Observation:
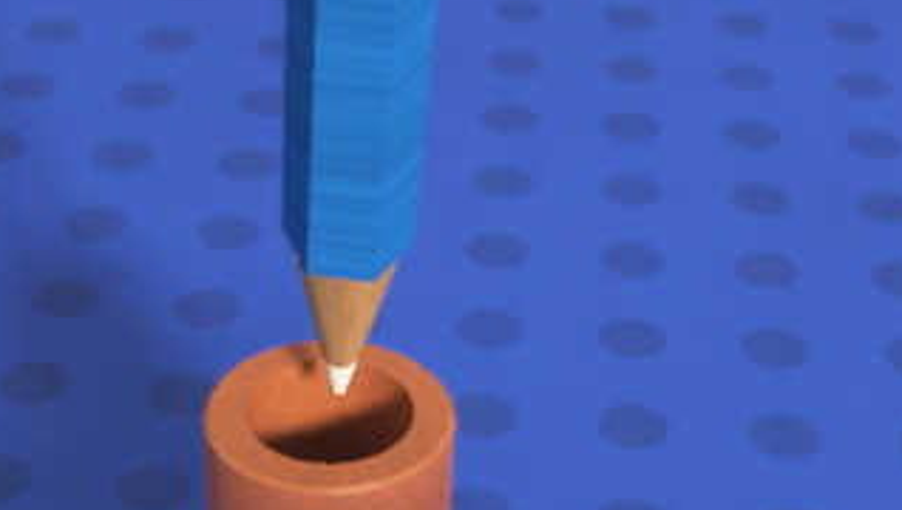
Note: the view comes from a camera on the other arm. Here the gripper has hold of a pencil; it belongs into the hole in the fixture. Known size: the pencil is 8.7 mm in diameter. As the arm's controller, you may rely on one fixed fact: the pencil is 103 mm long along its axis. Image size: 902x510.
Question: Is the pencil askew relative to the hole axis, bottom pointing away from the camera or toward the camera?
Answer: away
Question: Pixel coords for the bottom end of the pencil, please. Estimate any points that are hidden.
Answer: [338, 389]
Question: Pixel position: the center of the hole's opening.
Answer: [329, 410]
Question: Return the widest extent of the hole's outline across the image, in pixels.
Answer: 170 px
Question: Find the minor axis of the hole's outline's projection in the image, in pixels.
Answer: 104 px
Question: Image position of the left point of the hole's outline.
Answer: [244, 410]
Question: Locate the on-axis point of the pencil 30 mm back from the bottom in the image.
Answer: [355, 94]
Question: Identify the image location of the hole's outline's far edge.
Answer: [330, 360]
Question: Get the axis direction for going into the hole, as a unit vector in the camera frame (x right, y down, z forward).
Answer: [-0.04, 0.81, 0.58]
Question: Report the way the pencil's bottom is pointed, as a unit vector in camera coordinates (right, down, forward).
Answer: [-0.08, 0.61, 0.79]
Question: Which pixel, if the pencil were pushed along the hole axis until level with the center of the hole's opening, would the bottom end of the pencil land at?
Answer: [338, 408]
